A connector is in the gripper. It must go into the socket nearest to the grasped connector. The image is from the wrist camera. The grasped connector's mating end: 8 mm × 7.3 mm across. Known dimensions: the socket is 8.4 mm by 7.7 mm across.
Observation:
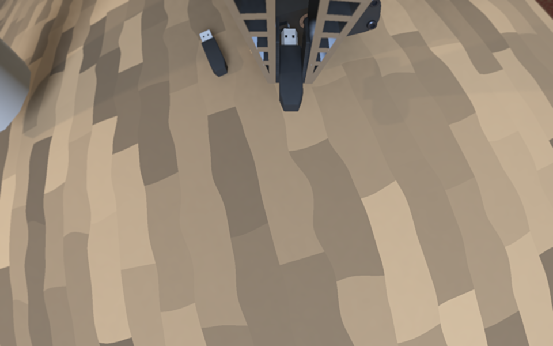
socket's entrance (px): (282, 28)
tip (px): (289, 33)
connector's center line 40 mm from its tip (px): (291, 98)
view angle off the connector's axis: 48°
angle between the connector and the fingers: 90°
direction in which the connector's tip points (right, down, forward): [0.00, -0.96, 0.29]
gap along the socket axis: 6.4 mm
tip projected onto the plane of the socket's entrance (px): (285, 25)
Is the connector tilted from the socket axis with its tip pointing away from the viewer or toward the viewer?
toward
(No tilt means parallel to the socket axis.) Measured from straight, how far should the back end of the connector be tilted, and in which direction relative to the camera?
3°, toward the camera
